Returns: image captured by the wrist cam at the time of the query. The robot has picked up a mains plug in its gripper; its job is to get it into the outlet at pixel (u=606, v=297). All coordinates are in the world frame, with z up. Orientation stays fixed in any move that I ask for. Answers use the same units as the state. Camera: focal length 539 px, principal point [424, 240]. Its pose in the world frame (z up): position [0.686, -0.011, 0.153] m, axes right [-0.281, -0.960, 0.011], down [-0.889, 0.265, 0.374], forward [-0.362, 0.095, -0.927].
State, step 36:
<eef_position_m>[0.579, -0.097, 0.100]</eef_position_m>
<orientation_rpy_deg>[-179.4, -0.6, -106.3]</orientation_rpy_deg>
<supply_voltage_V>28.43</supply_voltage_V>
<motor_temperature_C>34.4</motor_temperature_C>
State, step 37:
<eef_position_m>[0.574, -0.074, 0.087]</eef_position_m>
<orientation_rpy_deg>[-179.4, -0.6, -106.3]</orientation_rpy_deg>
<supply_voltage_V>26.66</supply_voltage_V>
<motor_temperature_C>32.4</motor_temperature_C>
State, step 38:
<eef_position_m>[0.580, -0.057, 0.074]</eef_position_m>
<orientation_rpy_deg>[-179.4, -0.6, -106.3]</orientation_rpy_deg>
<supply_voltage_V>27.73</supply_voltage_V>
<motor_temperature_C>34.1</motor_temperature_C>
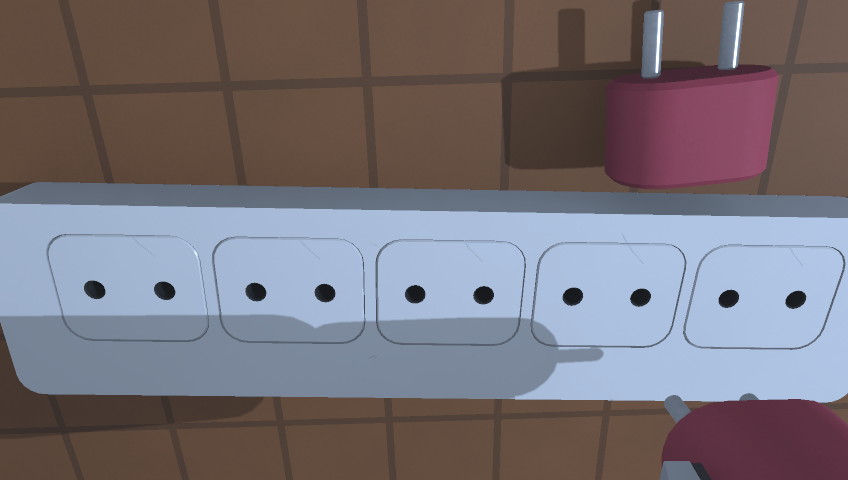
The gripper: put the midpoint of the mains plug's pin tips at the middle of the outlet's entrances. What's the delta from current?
[0.022, 0.015, -0.024]
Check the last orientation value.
[-179.4, -0.6, -106.3]
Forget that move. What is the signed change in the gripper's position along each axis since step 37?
[0.006, 0.017, -0.013]
